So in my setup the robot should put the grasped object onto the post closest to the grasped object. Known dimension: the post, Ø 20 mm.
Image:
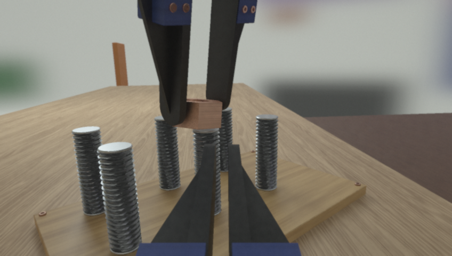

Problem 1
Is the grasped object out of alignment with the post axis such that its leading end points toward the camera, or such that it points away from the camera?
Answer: toward
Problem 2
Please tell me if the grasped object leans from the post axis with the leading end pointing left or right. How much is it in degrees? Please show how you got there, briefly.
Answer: Leading end at (195, 124)
10 mm back along its center line: (196, 110)
If it were straight, that would be at (195, 110)
The difference has a component of 1.3 px right
At about 1.47 px/mm, that's 1.3 / 1.47 = 0.9 mm
Its upper end leans asin(0.9 / 10) = 5° that way, so its leading end points left
Answer: left, 5 degrees
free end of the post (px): (205, 128)
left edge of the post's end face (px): (193, 128)
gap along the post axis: 4.5 mm
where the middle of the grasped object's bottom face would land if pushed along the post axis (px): (196, 131)
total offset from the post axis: 10.4 mm
